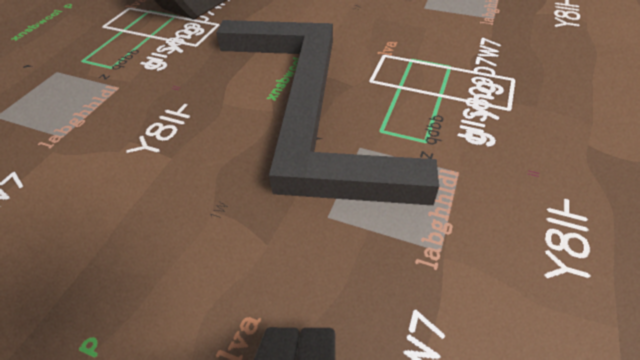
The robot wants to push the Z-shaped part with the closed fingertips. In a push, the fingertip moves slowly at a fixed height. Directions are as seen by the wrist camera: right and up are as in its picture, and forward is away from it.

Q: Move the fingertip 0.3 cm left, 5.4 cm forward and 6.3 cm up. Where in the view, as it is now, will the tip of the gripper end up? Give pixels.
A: (298, 156)

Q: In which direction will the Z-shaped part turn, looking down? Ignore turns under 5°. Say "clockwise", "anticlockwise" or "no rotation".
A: no rotation
